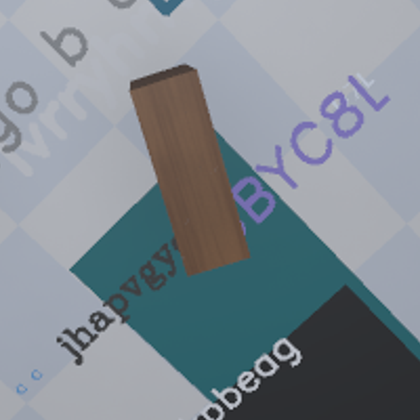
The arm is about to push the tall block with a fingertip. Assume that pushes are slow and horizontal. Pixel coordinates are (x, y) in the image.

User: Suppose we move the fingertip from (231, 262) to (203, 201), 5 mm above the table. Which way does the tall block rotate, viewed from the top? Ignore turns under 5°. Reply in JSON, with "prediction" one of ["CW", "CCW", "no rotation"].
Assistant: {"prediction": "no rotation"}
